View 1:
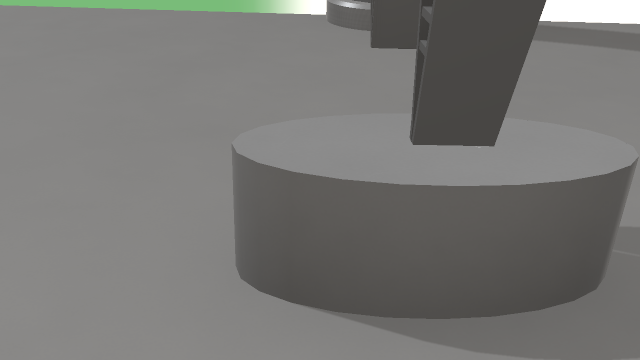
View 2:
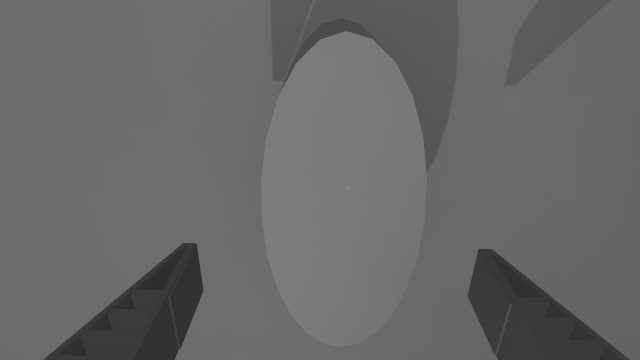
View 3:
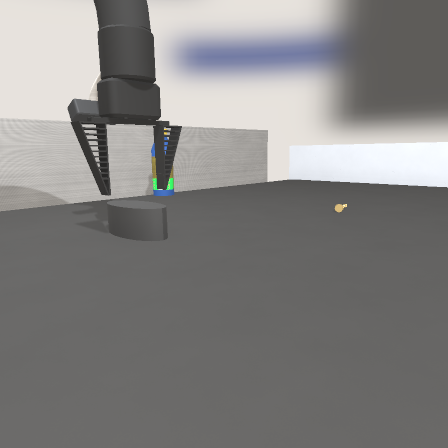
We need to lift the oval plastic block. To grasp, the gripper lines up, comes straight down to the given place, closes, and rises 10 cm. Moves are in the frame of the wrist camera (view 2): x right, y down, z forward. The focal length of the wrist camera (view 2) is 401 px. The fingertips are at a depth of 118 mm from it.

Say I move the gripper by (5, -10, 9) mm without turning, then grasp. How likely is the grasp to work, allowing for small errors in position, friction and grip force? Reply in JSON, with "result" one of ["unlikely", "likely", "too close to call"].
{"result": "unlikely"}

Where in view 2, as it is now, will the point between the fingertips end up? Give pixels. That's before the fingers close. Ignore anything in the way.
(351, 232)

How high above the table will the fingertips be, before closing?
45 mm

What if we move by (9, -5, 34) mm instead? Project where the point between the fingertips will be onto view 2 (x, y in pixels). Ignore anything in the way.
(356, 236)

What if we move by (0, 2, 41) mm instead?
(332, 252)

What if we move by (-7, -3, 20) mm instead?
(312, 247)

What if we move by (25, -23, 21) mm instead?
(405, 190)

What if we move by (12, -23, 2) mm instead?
(374, 191)

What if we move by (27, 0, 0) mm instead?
(427, 270)
